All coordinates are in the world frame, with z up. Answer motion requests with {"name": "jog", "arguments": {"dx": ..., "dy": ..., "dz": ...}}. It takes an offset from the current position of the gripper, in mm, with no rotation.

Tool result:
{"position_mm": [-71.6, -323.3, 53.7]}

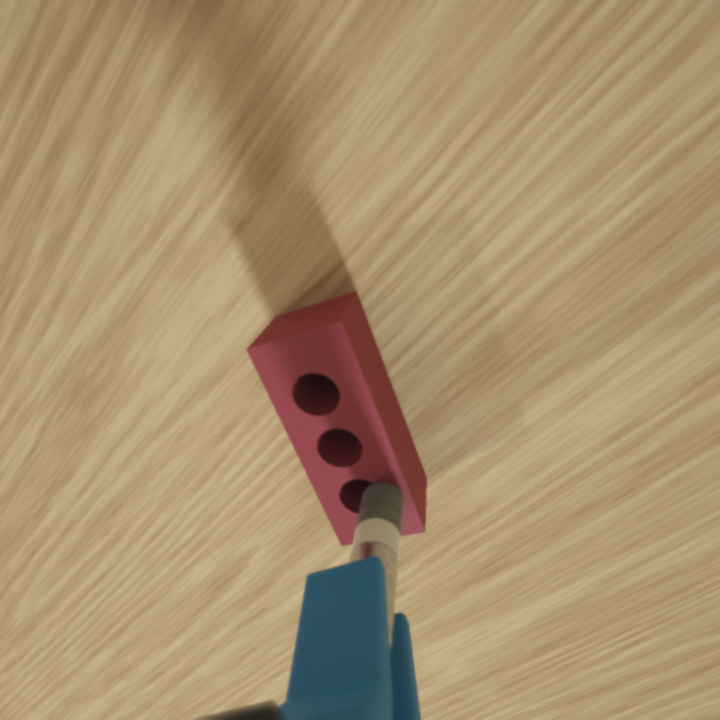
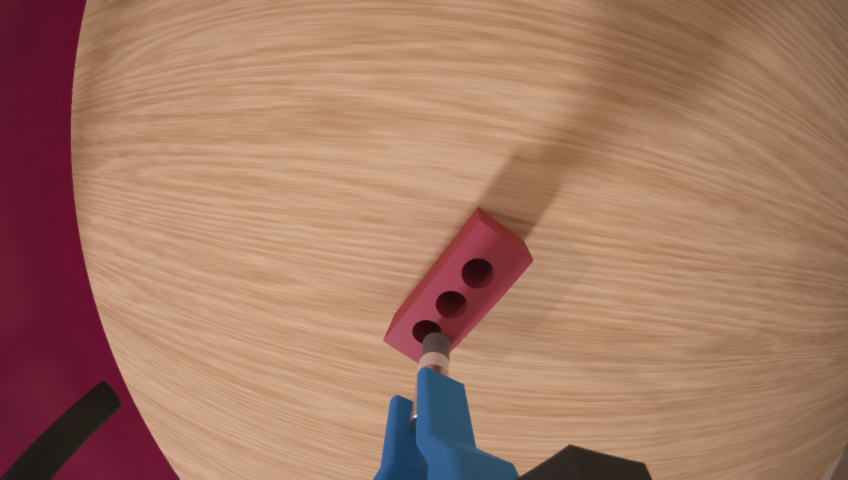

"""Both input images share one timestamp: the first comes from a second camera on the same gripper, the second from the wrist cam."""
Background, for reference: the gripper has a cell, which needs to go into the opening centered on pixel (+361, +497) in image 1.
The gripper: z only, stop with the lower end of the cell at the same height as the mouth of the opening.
{"name": "jog", "arguments": {"dx": 0.0, "dy": 0.0, "dz": -0.4}}
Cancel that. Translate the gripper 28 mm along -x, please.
{"name": "jog", "arguments": {"dx": -28.0, "dy": 0.0, "dz": 0.0}}
